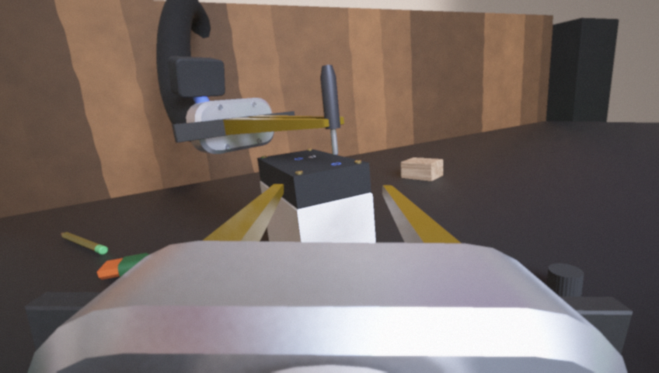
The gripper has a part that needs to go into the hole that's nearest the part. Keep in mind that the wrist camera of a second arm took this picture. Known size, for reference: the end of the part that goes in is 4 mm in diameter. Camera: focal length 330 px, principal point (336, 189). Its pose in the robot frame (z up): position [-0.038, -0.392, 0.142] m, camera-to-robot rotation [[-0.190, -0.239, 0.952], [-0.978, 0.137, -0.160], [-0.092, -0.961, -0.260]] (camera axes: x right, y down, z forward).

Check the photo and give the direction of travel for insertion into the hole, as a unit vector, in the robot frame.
[0.00, 0.00, -1.00]
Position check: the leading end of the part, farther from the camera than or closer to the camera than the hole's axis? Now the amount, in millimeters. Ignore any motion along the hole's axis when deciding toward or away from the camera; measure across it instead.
Unclear from this view: probably between 12.0 mm closer and 3.0 mm farther. A closer look or another angle would help.
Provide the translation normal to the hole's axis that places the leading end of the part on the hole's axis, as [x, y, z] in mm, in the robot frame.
[-0.1, 0.1, 0.0]
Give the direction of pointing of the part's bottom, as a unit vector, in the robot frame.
[0.00, 0.00, -1.00]
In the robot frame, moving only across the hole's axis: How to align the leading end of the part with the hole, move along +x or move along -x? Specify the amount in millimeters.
Can't tell exactly from this view: probably between 3.0 mm -x and 9.0 mm +x. A closer look or another angle would help.
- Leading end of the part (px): (335, 154)
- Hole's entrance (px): (336, 163)
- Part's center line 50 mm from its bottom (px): (328, 78)
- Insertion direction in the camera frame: [0.09, 0.96, 0.26]
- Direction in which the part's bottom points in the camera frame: [0.09, 0.96, 0.26]
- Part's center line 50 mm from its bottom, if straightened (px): (328, 78)
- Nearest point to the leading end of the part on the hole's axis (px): (335, 154)
